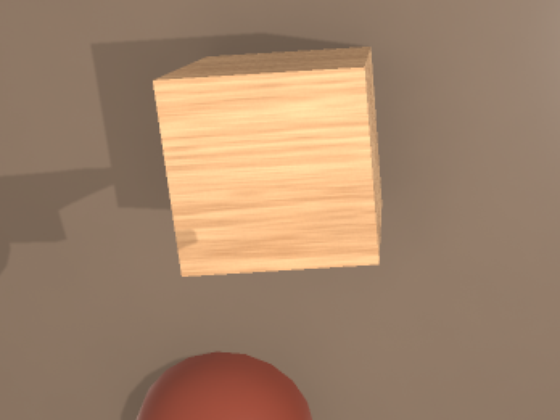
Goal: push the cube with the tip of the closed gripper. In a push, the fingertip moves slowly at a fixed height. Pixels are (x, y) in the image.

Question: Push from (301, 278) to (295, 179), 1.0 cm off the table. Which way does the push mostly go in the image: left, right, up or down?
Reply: up

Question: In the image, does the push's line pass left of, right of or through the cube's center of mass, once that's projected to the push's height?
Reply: Through it

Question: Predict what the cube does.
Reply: It slides along with almost no turn.
